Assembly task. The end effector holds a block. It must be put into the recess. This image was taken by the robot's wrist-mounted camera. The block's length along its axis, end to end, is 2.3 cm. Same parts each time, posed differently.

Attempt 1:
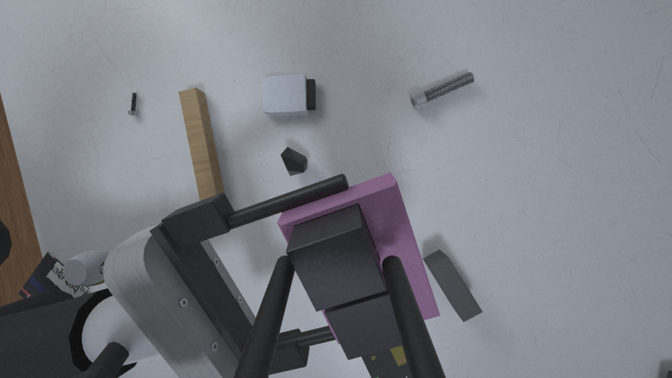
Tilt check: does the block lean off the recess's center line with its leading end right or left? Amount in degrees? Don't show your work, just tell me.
0°

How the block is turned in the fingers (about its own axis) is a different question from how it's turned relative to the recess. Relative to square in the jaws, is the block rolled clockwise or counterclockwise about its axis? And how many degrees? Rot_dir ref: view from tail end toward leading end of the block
Counterclockwise, 21°

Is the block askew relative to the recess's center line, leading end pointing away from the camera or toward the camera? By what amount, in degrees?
0°

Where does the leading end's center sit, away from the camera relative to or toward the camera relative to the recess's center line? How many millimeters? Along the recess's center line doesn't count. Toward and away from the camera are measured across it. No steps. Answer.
0 mm

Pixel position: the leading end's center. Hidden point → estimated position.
x=337, y=243

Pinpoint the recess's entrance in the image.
x=337, y=243

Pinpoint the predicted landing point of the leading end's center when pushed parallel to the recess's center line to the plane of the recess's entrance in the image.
x=337, y=243

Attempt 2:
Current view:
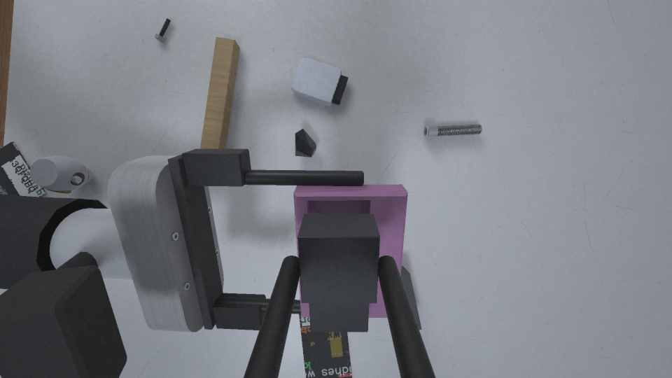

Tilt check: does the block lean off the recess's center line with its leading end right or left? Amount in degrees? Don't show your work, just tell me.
0°

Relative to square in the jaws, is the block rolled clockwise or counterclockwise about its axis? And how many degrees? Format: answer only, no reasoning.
0°

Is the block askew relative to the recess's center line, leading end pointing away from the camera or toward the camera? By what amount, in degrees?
0°

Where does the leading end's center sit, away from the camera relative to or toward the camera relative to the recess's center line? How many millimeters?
0 mm

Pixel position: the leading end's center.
x=338, y=243

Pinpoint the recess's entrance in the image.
x=338, y=228

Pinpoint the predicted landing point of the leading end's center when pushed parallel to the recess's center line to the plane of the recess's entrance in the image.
x=338, y=228

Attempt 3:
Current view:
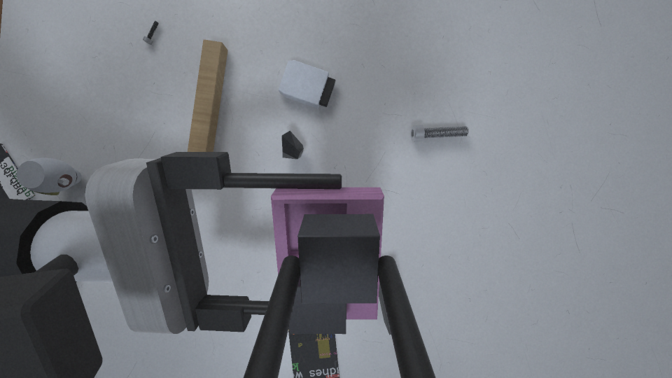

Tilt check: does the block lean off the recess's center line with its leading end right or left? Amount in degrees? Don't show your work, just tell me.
0°

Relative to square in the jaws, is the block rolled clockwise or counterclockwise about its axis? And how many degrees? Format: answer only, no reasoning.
0°

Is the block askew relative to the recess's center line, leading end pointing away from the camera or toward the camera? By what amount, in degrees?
Away, 1°

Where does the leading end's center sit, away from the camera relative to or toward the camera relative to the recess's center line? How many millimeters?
Toward, 3 mm

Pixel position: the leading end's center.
x=338, y=244

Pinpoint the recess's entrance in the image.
x=316, y=231

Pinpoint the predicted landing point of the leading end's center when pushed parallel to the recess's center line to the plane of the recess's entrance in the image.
x=338, y=229

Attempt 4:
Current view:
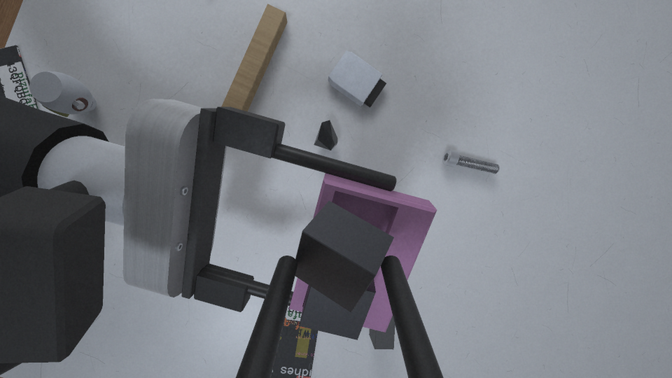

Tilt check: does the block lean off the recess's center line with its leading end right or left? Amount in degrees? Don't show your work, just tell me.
Right, 27°

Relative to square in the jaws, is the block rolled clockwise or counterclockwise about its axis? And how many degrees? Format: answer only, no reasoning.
Clockwise, 16°

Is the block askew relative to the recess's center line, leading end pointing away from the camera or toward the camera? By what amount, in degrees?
Toward, 15°

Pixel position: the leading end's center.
x=350, y=240

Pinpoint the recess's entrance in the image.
x=357, y=228

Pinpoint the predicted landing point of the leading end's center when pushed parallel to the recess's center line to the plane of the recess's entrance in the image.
x=350, y=228

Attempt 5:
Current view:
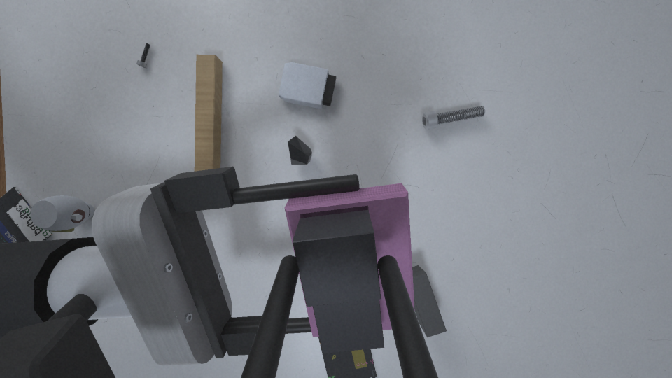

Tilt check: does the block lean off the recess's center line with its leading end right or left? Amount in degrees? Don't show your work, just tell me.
0°

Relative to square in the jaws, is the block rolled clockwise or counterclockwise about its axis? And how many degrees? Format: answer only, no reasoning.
Counterclockwise, 8°

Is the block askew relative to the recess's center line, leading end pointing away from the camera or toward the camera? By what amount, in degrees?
0°

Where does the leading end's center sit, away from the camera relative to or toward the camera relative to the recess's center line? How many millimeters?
0 mm

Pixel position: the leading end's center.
x=338, y=243

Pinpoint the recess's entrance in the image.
x=338, y=240

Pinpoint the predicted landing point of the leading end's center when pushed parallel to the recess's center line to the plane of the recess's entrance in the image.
x=338, y=240

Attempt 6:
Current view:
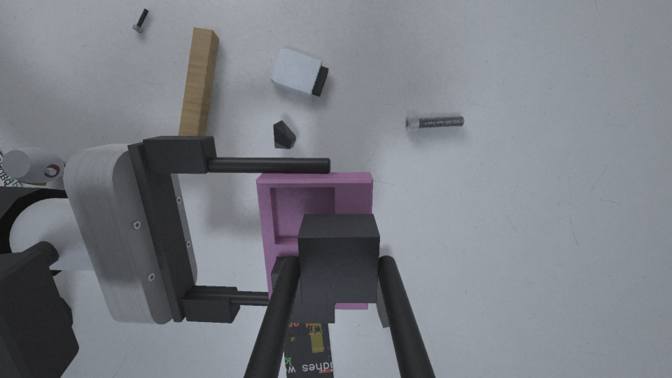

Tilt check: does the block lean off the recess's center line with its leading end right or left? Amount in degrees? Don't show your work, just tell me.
0°

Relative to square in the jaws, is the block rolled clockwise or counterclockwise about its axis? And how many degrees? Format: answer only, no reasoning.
0°

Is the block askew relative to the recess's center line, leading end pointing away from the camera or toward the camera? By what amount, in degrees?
0°

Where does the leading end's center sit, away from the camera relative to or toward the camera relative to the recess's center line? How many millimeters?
Away, 5 mm

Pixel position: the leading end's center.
x=338, y=243

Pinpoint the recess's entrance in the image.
x=303, y=217

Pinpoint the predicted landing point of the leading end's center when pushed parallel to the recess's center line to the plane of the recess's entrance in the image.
x=338, y=230

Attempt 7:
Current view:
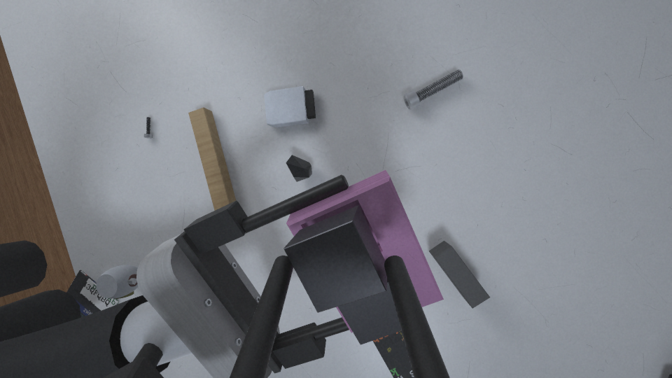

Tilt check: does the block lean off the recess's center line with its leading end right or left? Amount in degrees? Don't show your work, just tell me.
Right, 10°

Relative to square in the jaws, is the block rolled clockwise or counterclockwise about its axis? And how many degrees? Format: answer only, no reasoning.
Counterclockwise, 26°

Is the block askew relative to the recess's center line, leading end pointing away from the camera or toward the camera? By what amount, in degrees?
Away, 6°

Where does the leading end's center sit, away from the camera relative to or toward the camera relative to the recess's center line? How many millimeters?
Toward, 2 mm

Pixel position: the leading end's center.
x=342, y=246

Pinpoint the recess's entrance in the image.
x=342, y=238

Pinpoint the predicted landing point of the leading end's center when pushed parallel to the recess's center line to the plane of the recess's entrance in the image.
x=342, y=234

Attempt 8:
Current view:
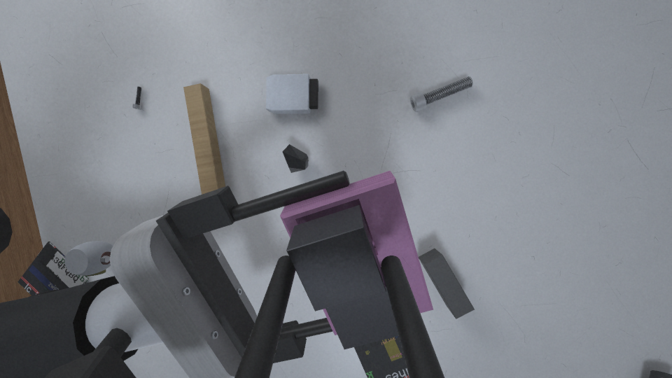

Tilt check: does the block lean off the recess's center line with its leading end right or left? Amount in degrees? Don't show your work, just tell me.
0°

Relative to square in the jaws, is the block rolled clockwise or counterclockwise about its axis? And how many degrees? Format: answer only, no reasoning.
Counterclockwise, 19°

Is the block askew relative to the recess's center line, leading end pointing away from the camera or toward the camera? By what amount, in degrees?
0°

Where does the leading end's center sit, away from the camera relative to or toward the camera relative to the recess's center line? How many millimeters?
0 mm

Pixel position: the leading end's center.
x=337, y=243

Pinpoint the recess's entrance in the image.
x=337, y=237

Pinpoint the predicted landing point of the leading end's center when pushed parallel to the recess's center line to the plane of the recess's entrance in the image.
x=337, y=237
